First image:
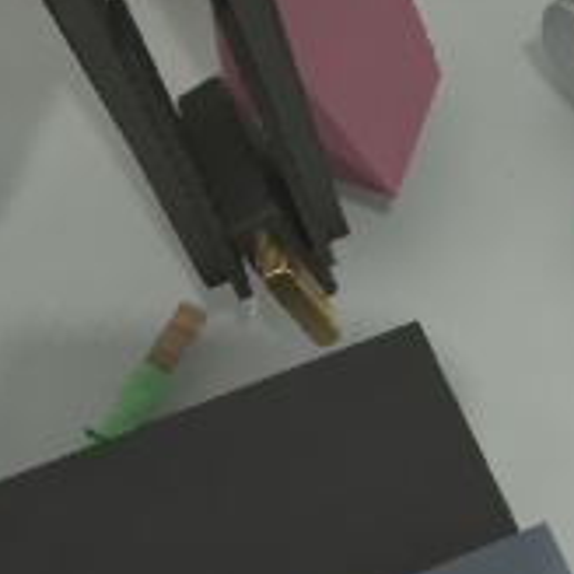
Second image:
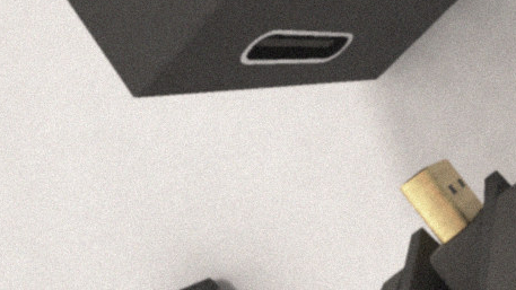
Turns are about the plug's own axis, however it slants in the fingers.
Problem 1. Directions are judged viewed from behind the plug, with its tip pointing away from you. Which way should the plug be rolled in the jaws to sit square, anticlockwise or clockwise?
Anticlockwise
